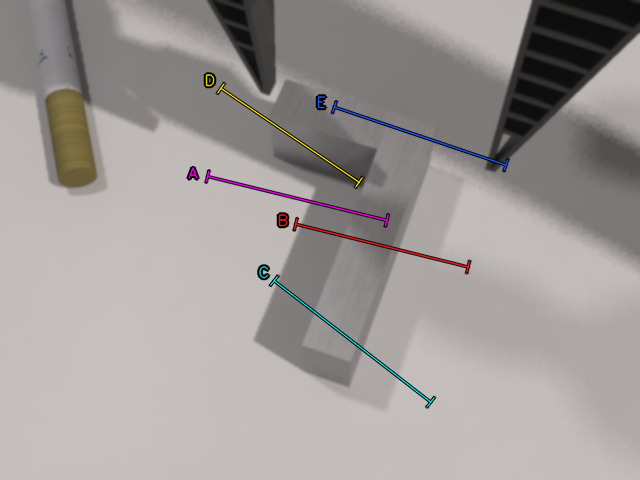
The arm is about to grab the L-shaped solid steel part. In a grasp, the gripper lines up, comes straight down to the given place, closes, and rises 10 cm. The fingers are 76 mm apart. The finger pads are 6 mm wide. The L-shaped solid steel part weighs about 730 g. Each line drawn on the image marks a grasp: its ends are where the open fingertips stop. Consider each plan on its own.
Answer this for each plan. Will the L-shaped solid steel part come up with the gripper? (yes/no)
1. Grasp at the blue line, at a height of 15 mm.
no
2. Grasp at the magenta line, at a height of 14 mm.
no
